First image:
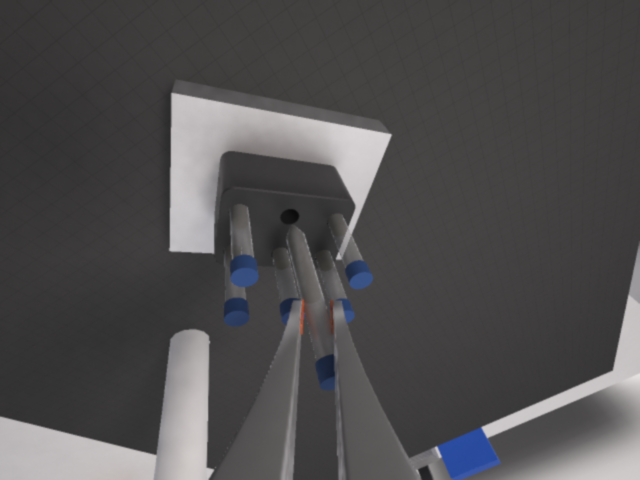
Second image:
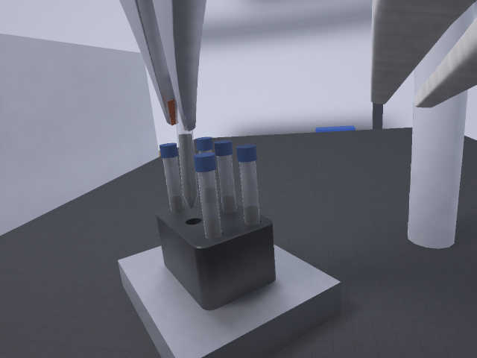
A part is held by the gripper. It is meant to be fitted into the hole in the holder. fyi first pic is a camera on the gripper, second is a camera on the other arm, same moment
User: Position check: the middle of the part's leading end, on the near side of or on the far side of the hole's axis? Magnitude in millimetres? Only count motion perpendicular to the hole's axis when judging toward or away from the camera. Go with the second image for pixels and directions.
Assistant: near side, 0.2 mm
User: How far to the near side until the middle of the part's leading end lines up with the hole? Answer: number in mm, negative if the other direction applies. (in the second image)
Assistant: -0.2
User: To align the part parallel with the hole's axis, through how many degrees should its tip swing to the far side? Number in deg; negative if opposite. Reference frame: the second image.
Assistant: 3
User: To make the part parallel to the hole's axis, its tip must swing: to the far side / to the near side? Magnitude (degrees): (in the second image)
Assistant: far side, 3°
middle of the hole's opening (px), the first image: (289, 216)
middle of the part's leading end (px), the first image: (292, 226)
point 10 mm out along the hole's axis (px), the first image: (292, 226)
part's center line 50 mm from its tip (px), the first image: (309, 286)
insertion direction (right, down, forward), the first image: [-0.22, -0.64, 0.74]
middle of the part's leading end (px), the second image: (191, 208)
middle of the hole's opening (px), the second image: (193, 221)
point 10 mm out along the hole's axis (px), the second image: (192, 209)
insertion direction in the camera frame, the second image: [0.09, 0.96, 0.27]
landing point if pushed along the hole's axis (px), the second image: (193, 221)
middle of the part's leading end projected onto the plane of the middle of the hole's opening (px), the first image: (289, 216)
